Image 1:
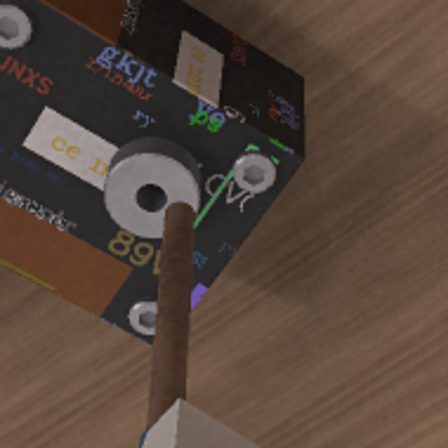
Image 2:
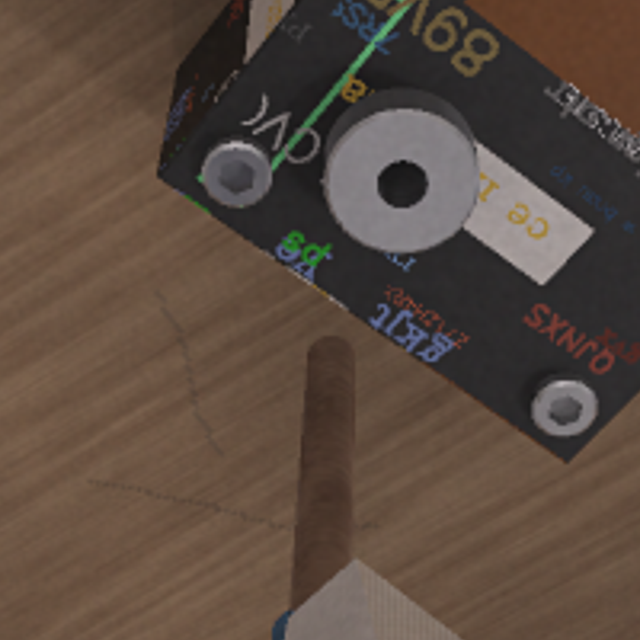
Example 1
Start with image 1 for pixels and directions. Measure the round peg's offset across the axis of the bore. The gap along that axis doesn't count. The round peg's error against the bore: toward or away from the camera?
Toward
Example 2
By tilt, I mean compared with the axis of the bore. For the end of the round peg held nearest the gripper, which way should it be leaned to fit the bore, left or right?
left
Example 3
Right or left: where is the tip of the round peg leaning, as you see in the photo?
left
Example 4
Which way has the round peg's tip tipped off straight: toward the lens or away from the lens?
Toward the lens, by 3°.
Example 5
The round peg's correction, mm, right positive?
-4.3 mm
